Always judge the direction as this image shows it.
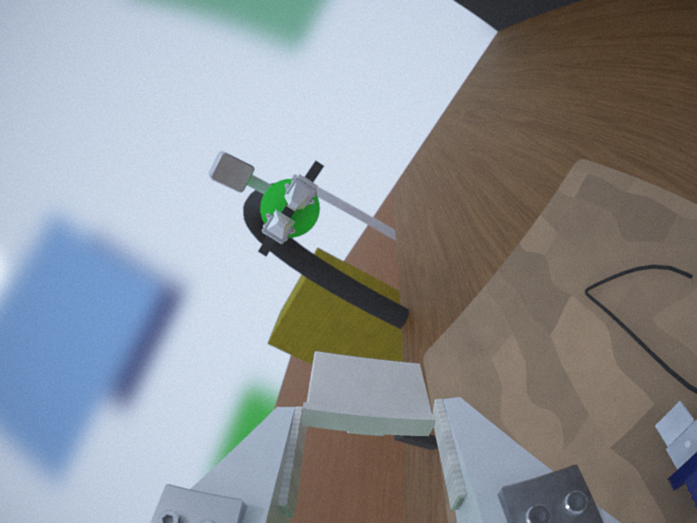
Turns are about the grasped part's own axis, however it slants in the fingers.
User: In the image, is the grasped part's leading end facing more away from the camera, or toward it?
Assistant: Away

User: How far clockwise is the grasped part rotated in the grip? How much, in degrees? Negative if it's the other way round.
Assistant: 13
